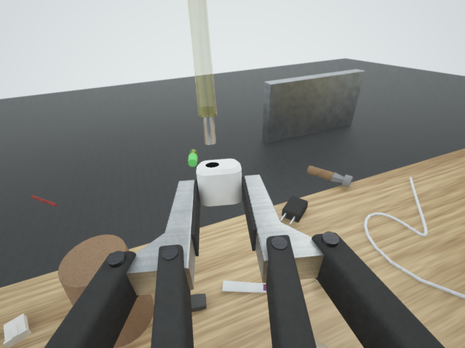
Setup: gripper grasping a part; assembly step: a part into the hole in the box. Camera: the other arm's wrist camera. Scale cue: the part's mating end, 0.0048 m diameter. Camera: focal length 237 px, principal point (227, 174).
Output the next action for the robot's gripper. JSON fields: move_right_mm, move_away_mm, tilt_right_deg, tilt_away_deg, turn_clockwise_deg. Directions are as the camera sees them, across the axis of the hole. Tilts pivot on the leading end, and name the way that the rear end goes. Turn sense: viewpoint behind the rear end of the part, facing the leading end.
{"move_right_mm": 0.0, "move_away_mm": 0.0, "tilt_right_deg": 0, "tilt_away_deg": 0, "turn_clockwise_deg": 0}
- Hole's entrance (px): (212, 164)
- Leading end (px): (210, 143)
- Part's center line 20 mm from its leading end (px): (205, 91)
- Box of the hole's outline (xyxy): [205, 162, 218, 167]
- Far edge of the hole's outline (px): (212, 162)
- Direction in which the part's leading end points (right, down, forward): [0.06, 0.90, 0.43]

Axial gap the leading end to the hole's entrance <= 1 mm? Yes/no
No
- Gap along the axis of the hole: 9.6 mm
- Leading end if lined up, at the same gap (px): (210, 143)
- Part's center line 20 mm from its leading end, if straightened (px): (205, 91)
